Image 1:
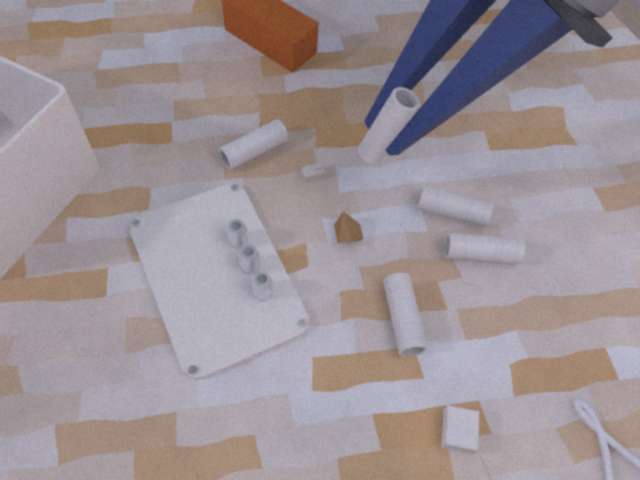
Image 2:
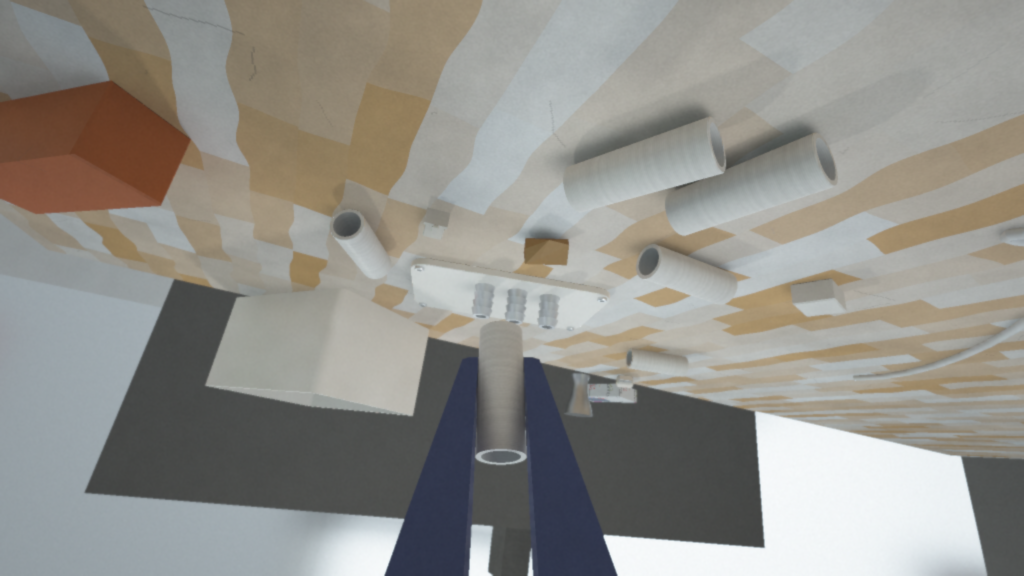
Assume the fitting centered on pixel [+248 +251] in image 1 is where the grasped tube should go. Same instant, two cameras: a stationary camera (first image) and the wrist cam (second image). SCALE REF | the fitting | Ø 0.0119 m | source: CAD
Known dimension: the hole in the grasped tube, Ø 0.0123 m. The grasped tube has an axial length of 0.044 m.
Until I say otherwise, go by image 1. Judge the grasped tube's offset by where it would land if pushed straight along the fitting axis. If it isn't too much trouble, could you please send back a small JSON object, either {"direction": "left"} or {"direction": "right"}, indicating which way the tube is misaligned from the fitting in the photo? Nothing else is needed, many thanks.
{"direction": "right"}
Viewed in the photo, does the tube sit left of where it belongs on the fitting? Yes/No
No
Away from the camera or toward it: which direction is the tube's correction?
Toward the camera.
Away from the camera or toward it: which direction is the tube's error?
Away from the camera.
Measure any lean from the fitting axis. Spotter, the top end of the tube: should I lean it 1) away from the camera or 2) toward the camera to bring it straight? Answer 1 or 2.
2
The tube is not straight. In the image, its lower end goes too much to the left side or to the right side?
left
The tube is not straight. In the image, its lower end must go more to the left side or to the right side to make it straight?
right
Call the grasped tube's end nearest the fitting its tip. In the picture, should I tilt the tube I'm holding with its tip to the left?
No
